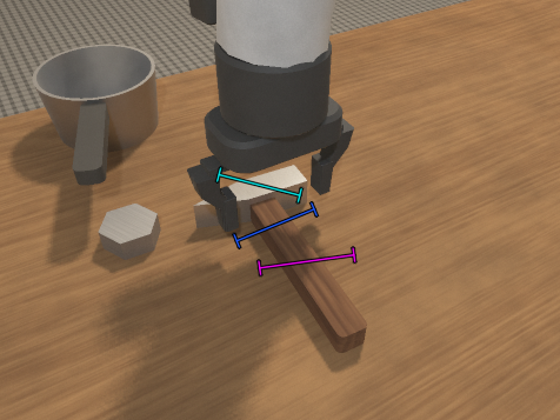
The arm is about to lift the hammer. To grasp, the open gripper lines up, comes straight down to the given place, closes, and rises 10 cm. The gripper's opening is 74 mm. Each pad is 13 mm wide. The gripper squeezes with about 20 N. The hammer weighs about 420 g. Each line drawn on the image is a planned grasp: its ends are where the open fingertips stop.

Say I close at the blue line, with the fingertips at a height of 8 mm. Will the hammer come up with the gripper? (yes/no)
yes
